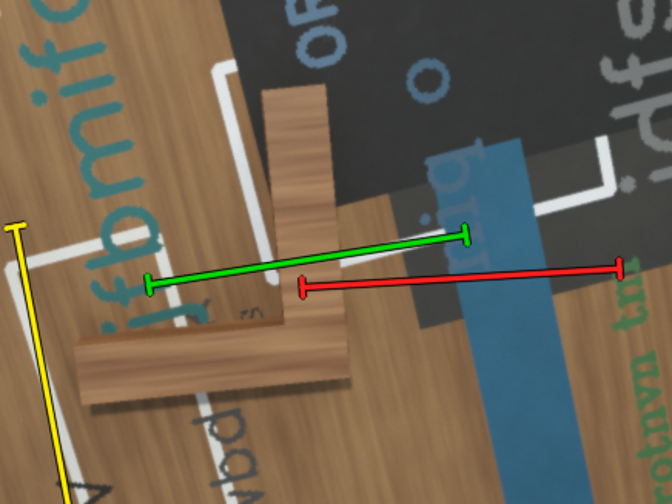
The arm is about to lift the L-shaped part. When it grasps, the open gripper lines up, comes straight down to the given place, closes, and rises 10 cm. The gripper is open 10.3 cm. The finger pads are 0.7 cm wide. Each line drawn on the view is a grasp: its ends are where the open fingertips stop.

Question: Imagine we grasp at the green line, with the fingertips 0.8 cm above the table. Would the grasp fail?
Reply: No
